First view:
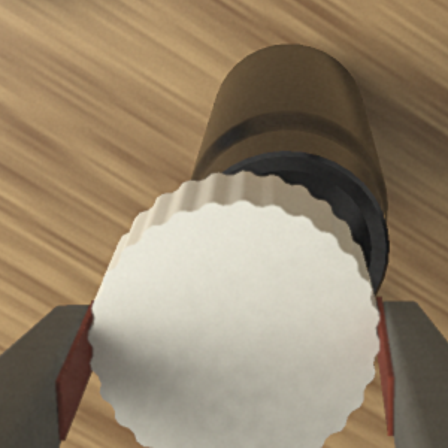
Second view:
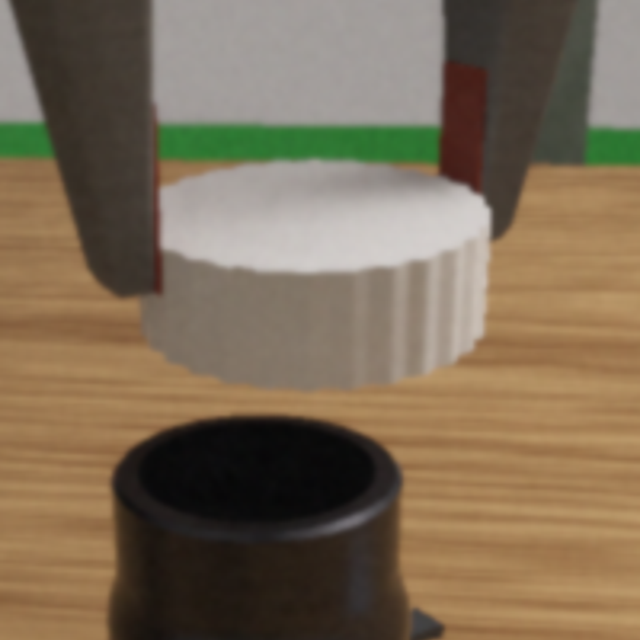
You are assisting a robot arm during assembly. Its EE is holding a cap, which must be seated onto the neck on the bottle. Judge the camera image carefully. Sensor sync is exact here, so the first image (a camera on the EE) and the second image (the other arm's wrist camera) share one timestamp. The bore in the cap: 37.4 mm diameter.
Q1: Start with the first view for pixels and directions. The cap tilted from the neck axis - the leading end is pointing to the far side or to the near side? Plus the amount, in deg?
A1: Far side, 2°
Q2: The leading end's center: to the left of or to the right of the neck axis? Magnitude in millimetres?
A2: Left, 7.3 mm
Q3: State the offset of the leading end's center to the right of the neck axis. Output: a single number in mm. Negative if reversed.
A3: -7.3
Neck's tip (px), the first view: [286, 251]
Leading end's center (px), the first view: [238, 299]
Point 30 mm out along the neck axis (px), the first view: [284, 339]
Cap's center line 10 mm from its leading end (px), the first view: [236, 328]
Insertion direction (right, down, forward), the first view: [-0.03, -0.18, 0.98]
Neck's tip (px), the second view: [256, 468]
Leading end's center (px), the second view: [310, 319]
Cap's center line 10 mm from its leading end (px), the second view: [311, 241]
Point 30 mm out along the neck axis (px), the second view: [253, 235]
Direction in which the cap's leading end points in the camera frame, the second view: [0.03, 0.88, 0.47]
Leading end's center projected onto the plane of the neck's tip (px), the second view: [309, 458]
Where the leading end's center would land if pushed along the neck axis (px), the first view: [245, 249]
